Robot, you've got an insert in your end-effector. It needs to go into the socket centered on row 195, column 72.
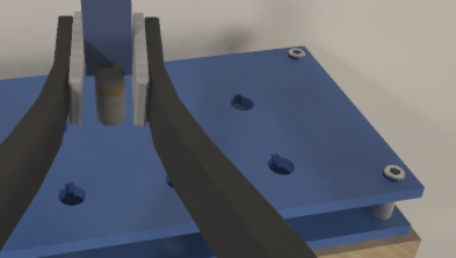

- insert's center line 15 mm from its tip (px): (108, 64)
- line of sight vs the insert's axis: 45.8°
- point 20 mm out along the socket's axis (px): (70, 134)
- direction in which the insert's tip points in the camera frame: [0.05, 0.78, 0.63]
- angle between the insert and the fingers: 87.6°
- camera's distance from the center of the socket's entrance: 17.4 cm
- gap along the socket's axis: 29.4 mm
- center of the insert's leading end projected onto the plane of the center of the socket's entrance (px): (109, 210)
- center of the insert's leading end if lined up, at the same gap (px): (69, 102)

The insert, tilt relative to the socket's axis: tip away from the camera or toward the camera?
away

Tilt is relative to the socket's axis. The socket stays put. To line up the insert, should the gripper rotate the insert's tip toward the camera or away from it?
Rotate the tip 5.6° toward the camera.

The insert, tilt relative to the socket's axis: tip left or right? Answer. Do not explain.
right

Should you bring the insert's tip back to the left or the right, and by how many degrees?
The left, 2.6°

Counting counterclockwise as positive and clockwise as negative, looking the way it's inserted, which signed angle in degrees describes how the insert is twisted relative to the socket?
-12.0°

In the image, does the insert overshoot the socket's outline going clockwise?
Yes.

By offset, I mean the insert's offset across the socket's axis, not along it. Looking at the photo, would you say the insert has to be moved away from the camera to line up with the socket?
Yes
